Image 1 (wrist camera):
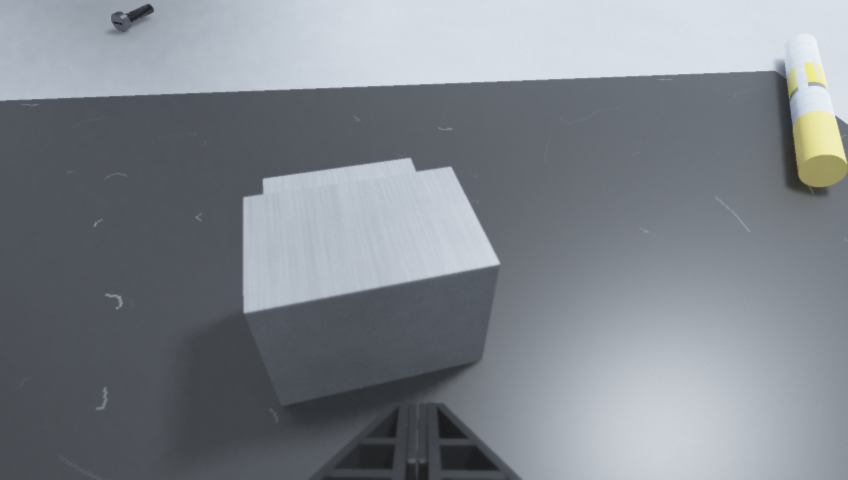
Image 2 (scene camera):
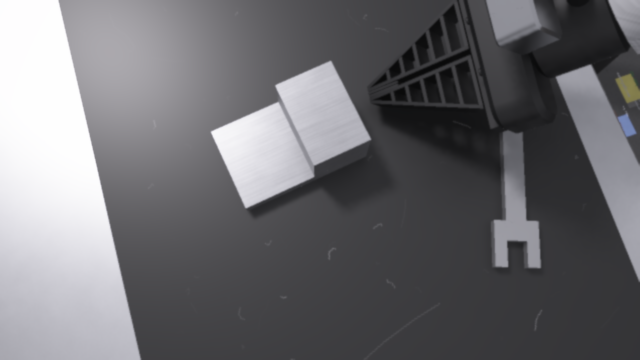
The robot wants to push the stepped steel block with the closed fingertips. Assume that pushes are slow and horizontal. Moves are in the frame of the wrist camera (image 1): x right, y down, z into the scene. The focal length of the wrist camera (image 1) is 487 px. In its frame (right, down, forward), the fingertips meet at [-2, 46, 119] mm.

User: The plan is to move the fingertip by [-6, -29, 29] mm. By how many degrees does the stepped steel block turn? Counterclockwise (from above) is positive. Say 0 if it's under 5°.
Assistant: 6

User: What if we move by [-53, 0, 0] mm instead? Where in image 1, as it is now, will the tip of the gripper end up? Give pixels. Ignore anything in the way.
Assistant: [202, 430]
